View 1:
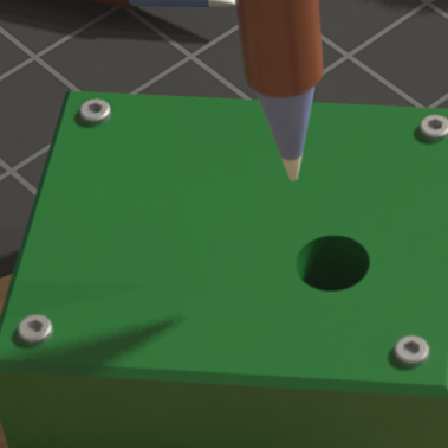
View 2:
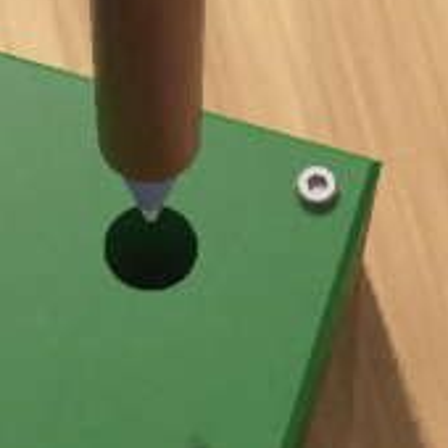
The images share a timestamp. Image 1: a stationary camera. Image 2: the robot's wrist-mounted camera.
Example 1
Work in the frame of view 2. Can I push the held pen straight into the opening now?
Not yet. Shift the held pen 4.0 mm away from the camera. Then guide it straight in.
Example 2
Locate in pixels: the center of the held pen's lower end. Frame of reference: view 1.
(293, 178)
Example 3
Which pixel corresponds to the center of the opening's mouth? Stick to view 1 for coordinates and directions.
(332, 263)
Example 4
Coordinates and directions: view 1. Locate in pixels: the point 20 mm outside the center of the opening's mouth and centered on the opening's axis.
(324, 154)
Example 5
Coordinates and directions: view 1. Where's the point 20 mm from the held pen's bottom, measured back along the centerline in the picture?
(282, 56)
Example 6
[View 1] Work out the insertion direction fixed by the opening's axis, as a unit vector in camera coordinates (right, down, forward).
[0.02, 0.65, 0.76]
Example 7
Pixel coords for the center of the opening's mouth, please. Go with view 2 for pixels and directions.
(150, 247)
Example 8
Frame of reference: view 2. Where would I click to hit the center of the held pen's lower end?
(150, 217)
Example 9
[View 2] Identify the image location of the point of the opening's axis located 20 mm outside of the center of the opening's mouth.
(149, 164)
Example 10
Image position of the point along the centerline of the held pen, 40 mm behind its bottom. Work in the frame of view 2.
(147, 14)
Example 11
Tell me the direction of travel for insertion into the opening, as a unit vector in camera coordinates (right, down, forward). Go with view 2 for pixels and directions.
[0.03, 0.41, 0.91]
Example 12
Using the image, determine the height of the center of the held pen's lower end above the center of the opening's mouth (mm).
17.0 mm
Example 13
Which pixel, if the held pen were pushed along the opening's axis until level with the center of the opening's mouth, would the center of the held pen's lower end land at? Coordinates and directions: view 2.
(151, 284)
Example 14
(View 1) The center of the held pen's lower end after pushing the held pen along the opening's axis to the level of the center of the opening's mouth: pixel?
(301, 269)
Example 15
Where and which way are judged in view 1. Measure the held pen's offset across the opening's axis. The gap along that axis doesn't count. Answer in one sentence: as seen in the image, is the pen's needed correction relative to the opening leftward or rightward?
Its needed correction is rightward.
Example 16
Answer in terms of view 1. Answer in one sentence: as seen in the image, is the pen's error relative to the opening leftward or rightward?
Its error is leftward.
